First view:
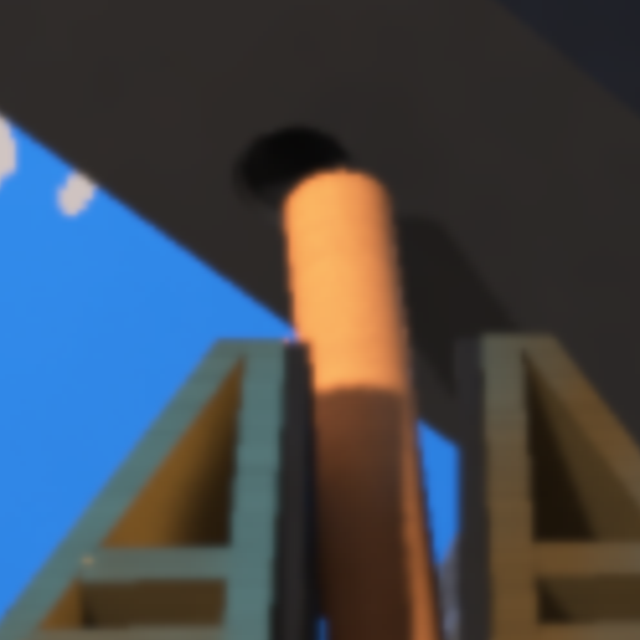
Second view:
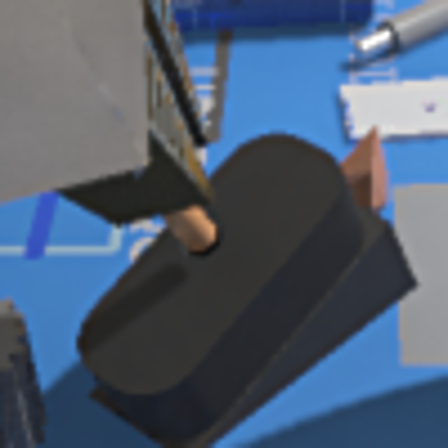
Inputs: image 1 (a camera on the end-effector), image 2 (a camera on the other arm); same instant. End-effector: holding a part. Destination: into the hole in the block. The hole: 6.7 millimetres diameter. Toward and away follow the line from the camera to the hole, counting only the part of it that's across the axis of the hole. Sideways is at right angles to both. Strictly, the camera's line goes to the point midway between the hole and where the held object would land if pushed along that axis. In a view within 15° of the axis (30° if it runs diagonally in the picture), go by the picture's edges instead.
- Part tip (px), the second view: (199, 236)
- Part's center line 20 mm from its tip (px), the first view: (367, 476)
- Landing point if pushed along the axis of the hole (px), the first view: (339, 161)
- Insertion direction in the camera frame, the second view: [0.26, 0.51, 0.82]
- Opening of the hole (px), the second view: (201, 241)
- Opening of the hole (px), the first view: (297, 177)
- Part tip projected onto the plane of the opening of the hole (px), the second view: (208, 250)
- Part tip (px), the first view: (338, 209)
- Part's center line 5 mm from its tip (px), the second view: (188, 223)
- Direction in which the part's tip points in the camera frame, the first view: [-0.09, -0.59, 0.80]
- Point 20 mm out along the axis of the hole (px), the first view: (286, 406)
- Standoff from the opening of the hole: 5 mm
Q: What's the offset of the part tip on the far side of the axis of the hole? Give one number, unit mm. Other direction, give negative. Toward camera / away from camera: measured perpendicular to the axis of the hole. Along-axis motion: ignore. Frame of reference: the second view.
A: -3
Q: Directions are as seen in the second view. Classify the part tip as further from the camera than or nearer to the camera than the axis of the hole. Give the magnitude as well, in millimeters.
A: Nearer, 3 mm
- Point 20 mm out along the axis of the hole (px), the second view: (163, 175)
